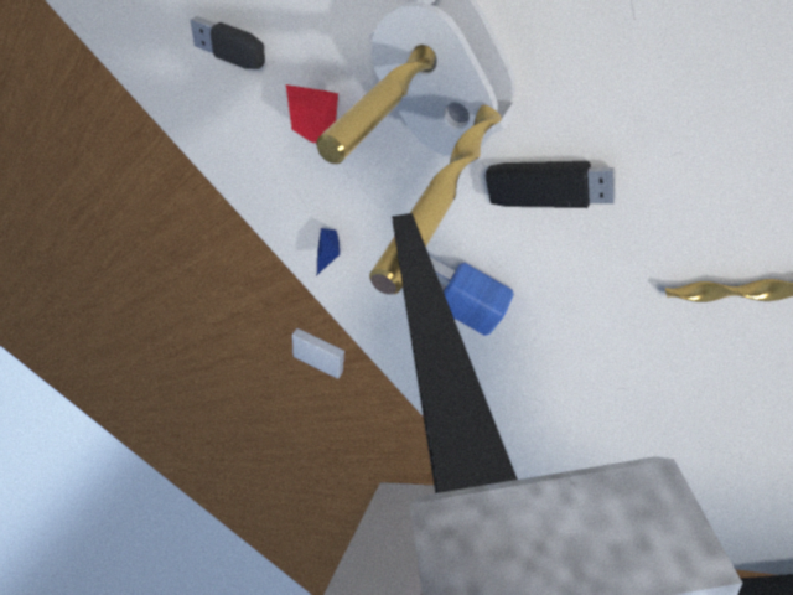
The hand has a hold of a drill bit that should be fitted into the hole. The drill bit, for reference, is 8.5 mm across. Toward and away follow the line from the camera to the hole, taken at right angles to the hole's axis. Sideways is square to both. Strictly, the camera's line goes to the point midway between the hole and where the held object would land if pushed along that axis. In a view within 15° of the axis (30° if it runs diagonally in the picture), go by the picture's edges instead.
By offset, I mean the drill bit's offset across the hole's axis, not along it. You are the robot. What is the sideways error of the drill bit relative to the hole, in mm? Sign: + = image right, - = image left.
+9.0 mm
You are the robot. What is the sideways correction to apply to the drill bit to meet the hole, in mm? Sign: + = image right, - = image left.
-9.0 mm
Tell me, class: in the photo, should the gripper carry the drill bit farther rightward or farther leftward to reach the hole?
It should carry it farther leftward.
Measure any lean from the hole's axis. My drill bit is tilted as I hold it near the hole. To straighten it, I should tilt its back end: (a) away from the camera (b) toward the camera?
b
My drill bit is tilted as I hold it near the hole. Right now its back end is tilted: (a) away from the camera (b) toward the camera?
a
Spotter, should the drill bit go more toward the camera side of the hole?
No
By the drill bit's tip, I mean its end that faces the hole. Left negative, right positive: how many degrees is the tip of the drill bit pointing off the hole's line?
-2°
